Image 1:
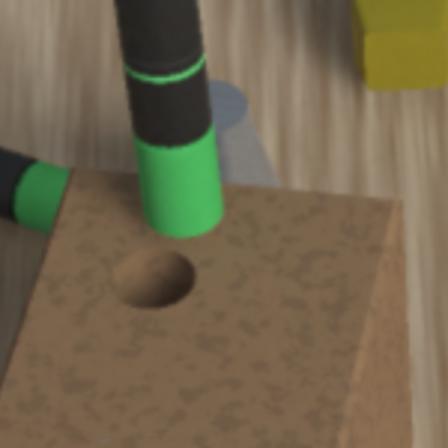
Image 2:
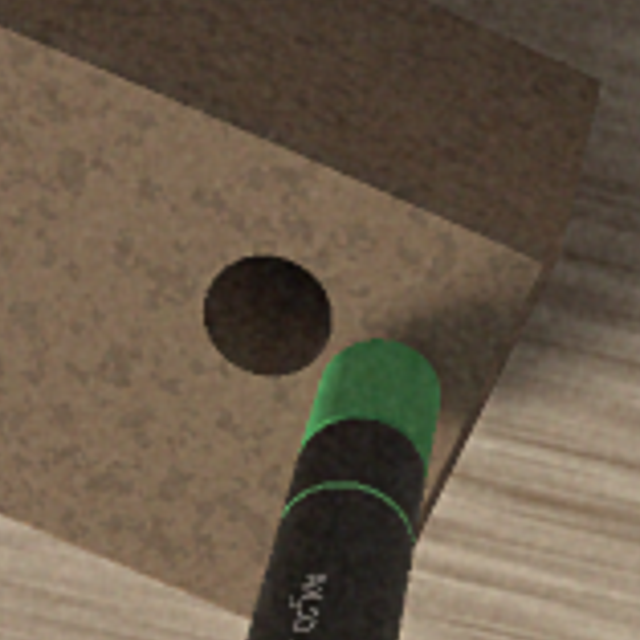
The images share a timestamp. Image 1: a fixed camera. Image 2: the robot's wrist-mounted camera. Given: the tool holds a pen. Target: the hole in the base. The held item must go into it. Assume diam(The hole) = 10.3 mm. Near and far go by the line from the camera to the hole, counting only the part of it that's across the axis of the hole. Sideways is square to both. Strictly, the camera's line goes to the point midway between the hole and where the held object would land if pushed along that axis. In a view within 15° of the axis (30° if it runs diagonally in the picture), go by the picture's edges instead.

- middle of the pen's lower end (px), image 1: (184, 217)
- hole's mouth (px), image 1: (152, 278)
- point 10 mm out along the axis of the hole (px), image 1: (144, 217)
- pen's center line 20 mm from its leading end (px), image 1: (167, 87)
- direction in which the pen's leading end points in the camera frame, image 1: [-0.02, 0.68, 0.74]
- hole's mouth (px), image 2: (267, 316)
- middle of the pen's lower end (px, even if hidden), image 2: (381, 389)
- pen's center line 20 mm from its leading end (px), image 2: (352, 511)
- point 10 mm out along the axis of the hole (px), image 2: (240, 371)
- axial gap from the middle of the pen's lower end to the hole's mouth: 0.3 mm
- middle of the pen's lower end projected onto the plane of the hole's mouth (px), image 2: (381, 387)
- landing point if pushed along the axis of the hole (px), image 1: (184, 219)
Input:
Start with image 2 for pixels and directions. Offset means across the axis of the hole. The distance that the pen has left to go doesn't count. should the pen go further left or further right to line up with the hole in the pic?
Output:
further left
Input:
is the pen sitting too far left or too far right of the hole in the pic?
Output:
too far right
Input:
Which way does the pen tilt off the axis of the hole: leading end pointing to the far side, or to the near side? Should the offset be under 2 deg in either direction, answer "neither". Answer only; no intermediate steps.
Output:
neither
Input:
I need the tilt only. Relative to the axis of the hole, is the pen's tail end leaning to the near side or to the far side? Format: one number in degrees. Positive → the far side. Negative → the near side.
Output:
-1.4
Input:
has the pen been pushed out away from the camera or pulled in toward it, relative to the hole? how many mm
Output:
pushed out away from the camera, 1.9 mm
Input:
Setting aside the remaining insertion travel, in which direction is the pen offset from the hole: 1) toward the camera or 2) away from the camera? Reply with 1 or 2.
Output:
2
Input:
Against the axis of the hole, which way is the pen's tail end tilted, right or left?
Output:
right
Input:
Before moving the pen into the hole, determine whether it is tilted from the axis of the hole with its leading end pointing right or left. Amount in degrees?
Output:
2.7 deg left
